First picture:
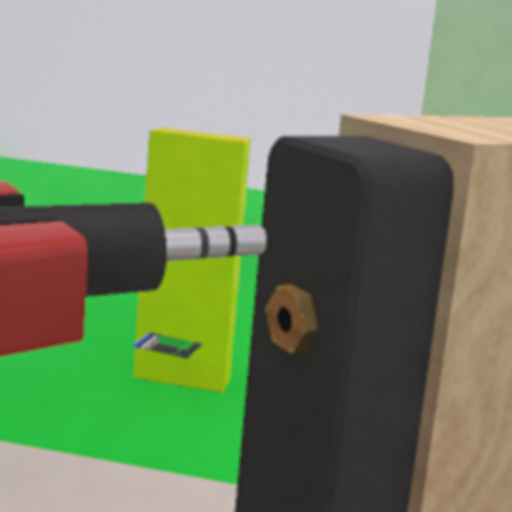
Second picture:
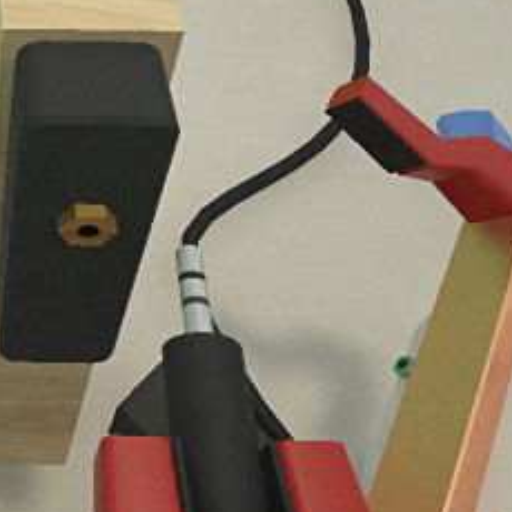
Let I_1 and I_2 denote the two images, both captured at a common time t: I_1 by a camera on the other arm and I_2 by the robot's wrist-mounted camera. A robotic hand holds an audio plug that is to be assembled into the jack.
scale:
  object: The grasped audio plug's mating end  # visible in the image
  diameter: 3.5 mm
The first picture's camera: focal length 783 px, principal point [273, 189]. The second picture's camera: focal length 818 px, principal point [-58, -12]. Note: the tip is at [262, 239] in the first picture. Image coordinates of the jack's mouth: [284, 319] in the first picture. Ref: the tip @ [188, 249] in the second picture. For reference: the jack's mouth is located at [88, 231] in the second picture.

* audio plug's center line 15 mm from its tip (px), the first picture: [141, 247]
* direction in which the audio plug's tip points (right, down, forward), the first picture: [0.87, -0.02, 0.50]
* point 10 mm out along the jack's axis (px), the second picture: [95, 289]
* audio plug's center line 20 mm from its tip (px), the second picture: [208, 400]
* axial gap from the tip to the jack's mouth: 12.5 mm
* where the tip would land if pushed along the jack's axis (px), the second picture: [170, 174]
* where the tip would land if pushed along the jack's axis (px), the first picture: [343, 232]
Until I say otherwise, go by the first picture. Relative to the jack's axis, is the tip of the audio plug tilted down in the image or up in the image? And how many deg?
1.7° down
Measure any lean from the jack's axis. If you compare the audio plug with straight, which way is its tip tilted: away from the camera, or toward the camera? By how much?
Toward the camera, 4.6 degrees
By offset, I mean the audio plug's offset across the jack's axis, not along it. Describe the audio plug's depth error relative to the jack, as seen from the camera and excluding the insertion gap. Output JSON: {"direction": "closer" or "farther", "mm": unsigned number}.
{"direction": "closer", "mm": 15.5}
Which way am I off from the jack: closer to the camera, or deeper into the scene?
Closer to the camera.
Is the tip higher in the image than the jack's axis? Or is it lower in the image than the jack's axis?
higher
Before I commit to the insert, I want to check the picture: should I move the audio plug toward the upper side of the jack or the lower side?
Move it toward the lower side in the picture.
